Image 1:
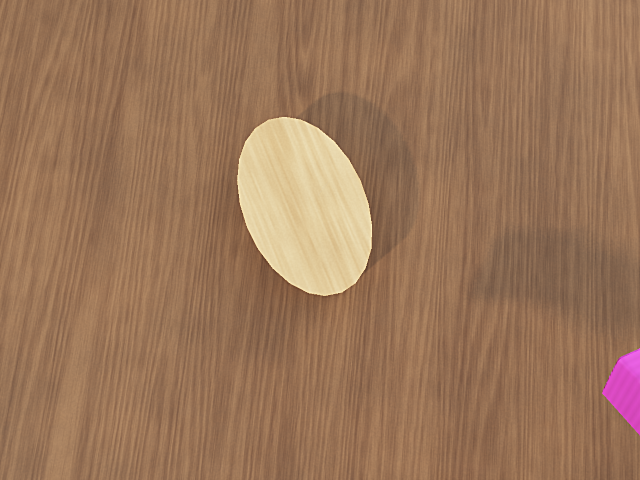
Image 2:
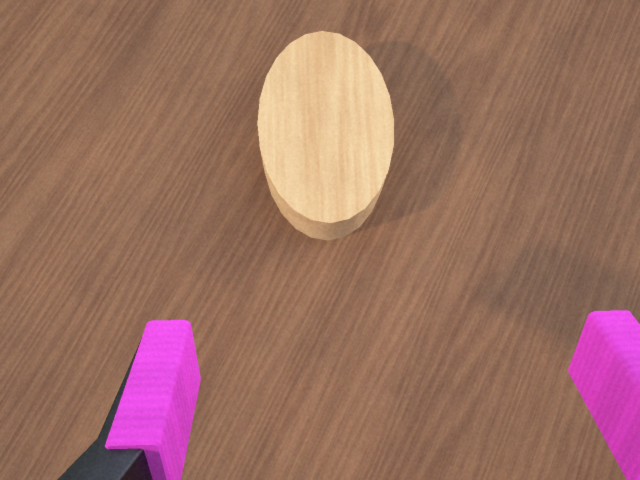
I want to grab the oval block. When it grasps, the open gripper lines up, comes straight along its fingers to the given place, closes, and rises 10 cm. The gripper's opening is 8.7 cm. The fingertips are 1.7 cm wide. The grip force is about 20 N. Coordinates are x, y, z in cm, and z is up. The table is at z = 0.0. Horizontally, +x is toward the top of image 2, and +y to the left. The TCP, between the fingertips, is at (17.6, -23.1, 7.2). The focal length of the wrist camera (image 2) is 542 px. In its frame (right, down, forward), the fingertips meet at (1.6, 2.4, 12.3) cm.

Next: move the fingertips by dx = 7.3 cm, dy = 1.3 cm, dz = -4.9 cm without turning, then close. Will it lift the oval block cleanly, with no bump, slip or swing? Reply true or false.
true

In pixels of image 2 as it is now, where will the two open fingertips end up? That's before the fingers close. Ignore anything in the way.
(201, 150) and (447, 147)

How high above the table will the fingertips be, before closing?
2.3 cm

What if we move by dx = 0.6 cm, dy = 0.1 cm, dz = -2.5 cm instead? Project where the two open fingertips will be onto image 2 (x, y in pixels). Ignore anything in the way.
(213, 337) and (529, 330)

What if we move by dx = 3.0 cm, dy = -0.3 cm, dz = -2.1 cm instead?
(227, 249) and (536, 243)
